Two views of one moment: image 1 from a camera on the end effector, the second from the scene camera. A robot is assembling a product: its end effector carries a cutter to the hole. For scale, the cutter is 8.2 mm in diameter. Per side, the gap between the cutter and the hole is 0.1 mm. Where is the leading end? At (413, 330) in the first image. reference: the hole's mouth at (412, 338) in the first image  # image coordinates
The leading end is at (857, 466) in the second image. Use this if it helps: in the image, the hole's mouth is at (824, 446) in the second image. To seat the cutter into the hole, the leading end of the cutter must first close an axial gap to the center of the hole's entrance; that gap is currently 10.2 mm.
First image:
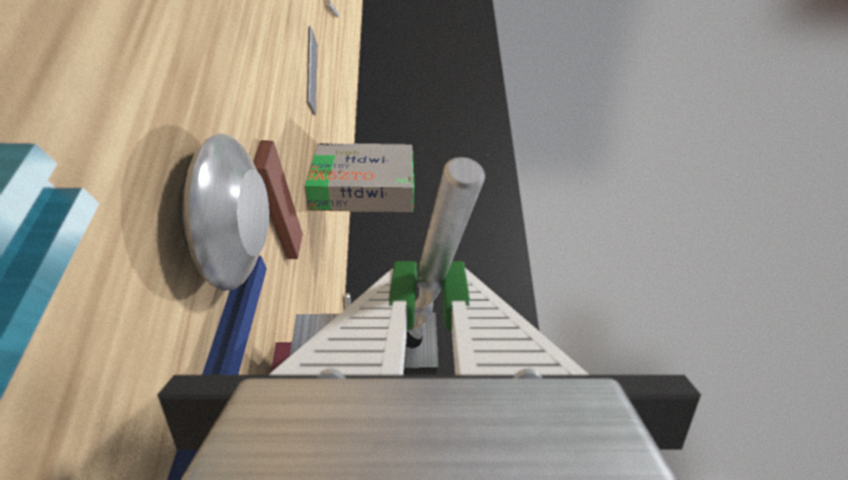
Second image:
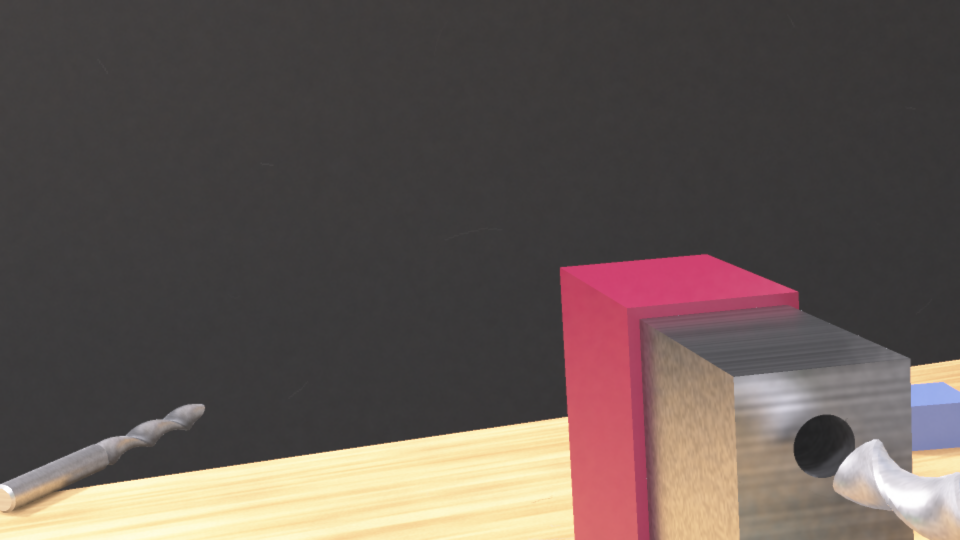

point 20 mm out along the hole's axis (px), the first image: (414, 321)
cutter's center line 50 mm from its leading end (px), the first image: (430, 276)
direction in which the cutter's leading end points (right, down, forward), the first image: [-0.14, 0.52, 0.85]
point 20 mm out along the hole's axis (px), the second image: (891, 489)
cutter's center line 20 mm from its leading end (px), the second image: (934, 501)
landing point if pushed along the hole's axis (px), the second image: (824, 446)
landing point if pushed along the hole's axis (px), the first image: (412, 338)

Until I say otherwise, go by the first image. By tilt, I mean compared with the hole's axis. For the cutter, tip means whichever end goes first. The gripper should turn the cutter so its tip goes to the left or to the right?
So the tip goes to the right.

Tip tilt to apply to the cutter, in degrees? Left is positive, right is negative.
-4.3°

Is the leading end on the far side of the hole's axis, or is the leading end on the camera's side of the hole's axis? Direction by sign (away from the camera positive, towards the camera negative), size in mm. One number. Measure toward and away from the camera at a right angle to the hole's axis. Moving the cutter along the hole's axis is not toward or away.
0

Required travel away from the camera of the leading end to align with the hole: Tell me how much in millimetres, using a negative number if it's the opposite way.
0

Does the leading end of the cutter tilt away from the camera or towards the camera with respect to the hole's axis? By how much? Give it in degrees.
away, 0.6 deg

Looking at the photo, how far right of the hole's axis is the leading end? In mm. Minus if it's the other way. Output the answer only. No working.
0

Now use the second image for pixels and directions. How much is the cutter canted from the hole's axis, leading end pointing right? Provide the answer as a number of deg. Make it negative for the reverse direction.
-0.8
